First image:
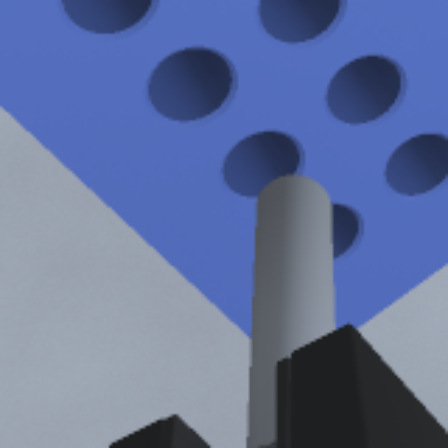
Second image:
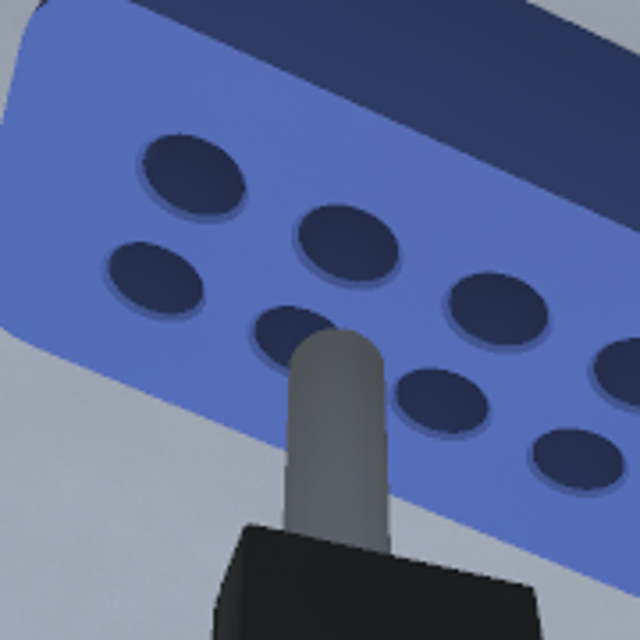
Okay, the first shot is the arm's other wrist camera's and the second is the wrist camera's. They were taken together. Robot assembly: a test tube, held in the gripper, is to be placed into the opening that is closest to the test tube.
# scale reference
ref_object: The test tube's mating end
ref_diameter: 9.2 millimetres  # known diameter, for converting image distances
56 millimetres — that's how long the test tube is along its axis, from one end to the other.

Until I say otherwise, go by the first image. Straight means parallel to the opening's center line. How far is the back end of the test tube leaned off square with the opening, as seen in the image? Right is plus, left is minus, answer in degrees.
-17°

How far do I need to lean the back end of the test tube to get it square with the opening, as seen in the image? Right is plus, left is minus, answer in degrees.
17°

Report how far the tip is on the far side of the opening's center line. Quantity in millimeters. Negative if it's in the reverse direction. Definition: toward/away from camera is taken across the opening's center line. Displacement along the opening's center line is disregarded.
-3.5

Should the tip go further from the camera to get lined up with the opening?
yes

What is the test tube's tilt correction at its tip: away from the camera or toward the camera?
The tip needs 8° toward the camera.

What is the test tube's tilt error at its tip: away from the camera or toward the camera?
The tip is off by 8° away from the camera.

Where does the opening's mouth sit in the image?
(263,167)

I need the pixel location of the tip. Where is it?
(293,201)

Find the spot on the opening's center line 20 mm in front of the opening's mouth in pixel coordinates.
(312,260)

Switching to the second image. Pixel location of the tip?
(337,362)

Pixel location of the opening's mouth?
(346,248)

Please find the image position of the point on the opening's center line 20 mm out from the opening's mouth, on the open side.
(291,391)

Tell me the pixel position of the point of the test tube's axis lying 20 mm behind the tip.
(336,498)

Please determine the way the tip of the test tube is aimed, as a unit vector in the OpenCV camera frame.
[-0.09, -0.60, 0.80]

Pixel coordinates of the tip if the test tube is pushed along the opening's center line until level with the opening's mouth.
(370,272)

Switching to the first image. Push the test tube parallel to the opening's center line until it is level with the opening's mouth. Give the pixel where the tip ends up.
(262,144)

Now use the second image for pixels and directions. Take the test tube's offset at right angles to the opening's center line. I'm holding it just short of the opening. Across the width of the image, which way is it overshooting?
To the right.

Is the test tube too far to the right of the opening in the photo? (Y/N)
Y

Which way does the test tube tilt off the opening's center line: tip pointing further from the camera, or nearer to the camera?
further

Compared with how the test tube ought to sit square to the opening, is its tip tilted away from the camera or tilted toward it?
Away from the camera
